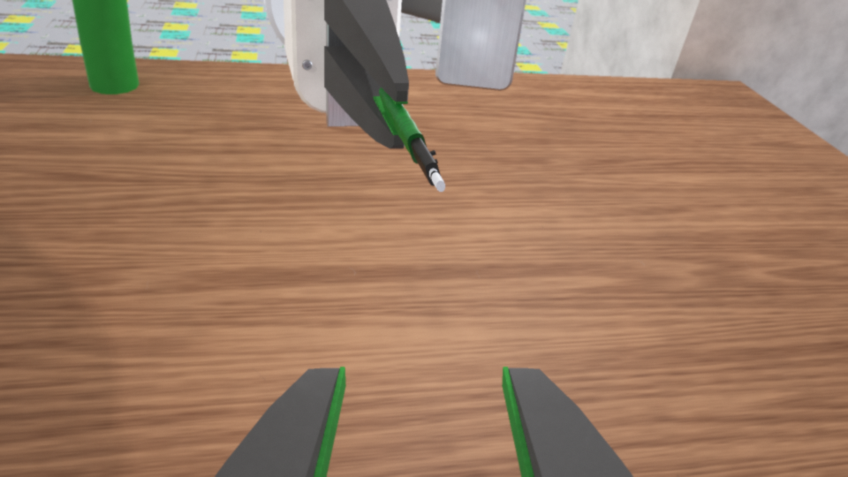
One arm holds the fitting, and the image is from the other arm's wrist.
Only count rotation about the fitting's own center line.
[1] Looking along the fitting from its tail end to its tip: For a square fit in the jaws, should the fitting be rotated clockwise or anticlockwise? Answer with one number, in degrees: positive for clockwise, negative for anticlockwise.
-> -19.5
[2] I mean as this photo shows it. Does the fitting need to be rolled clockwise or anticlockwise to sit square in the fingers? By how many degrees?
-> clockwise, 19.5°
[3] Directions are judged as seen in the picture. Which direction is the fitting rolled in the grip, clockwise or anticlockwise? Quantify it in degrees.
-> anticlockwise, 19.5°
